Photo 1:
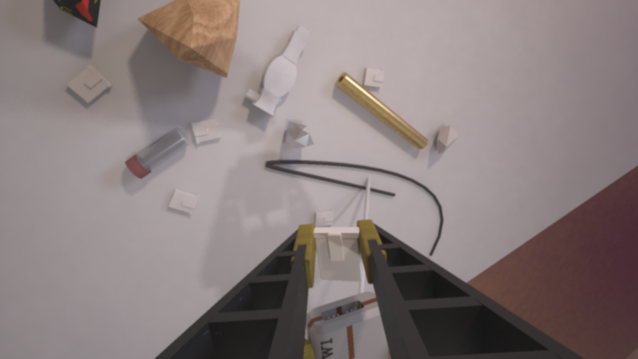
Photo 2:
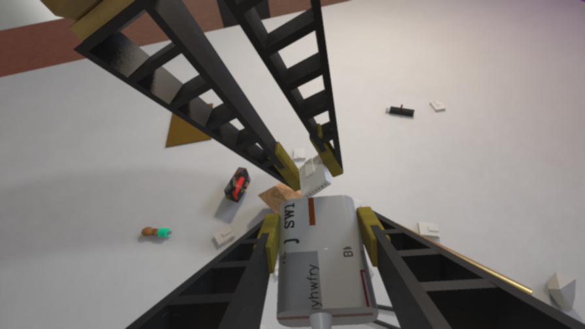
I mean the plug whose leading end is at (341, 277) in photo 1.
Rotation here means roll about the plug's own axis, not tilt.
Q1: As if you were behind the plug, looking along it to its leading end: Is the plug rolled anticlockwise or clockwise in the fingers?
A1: clockwise
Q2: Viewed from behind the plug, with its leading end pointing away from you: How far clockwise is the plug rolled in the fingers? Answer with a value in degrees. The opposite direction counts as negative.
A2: 15
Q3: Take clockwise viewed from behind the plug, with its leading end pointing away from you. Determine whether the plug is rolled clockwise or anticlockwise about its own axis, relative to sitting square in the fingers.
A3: clockwise
